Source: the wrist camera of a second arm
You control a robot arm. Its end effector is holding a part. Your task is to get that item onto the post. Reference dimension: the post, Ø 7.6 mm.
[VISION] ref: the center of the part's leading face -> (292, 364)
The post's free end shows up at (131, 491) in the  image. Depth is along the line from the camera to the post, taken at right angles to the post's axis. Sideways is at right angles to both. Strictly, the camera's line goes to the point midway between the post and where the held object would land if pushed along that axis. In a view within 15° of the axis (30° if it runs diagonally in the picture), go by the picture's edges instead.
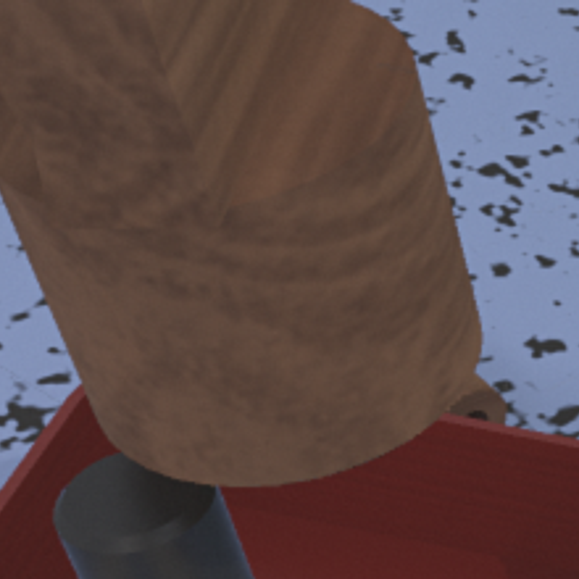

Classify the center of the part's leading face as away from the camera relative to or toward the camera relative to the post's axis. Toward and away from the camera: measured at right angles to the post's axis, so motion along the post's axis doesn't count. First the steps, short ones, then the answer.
Leading end at (292, 364), post at (131, 491)
Gap along the axis ≈ 2.4 mm
Pushed straight on, it lands at (305, 403)
Its miss has a component of 36.3 px away from the camera
Scale that way ≈ 12.65 px/mm
Offset = 36.3 / 12.65 = 2.9 mm
Final answer: Away
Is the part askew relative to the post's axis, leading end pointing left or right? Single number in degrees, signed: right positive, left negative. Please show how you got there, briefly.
Leading end at (292, 364)
10 mm back along its center line: (233, 191)
If it were straight, that would be at (234, 191)
The difference has a component of 1.0 px left
At about 22.7 px/mm, that's 1.0 / 22.7 = 0.0 mm
Its tail end leans asin(0.0 / 10) = 0° that way
Final answer: 0
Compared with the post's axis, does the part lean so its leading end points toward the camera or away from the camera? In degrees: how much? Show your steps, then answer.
If it were straight, the part would be seen about 54° from end-on
It's seen about 54° from end-on
Its tail end leans 54 - 54 = 0°
Final answer: 0°
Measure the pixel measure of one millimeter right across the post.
22.2
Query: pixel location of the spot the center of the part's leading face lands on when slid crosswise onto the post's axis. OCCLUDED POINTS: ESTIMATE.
(115, 453)
